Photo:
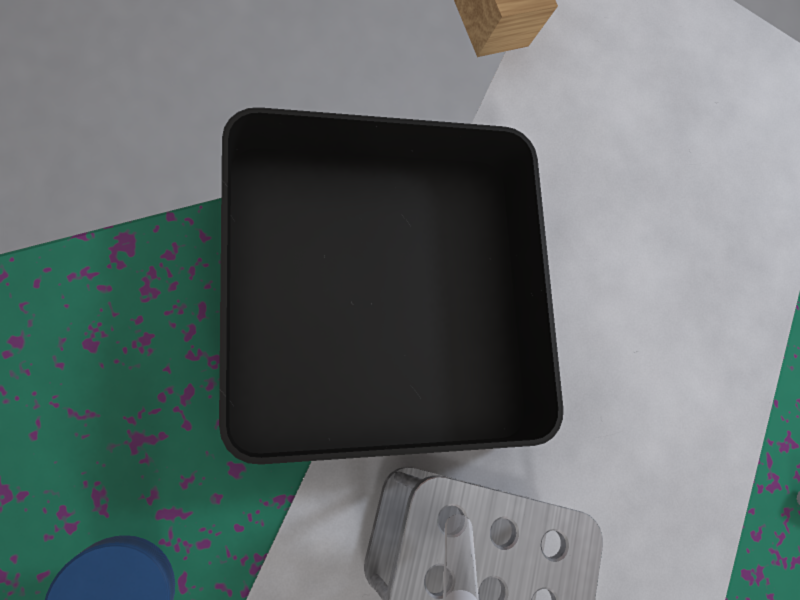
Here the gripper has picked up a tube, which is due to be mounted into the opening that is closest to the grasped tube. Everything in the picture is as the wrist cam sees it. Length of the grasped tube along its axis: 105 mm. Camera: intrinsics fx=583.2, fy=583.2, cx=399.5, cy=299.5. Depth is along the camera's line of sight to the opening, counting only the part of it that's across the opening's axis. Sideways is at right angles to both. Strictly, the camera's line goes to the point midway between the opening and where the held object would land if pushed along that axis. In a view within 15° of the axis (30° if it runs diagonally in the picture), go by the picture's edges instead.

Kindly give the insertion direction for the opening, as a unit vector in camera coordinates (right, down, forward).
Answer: [-0.24, 0.20, 0.95]
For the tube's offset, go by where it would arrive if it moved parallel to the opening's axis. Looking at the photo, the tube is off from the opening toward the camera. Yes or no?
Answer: Yes
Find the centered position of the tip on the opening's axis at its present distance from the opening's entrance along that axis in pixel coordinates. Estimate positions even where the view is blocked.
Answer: (463, 525)
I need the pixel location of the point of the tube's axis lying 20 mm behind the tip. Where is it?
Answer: (459, 552)
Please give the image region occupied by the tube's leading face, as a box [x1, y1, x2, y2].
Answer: [446, 514, 470, 538]
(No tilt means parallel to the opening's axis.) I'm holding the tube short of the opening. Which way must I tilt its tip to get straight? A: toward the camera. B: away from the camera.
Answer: A
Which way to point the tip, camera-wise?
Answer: Toward the camera.
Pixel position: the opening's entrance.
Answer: (452, 520)
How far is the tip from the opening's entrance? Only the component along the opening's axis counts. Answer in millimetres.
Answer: 12.2 mm
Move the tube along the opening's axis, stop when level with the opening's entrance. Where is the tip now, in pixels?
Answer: (447, 521)
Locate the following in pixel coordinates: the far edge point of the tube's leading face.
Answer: (469, 532)
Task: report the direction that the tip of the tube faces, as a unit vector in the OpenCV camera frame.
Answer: [0.09, -0.04, 1.00]
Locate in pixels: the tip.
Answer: (458, 526)
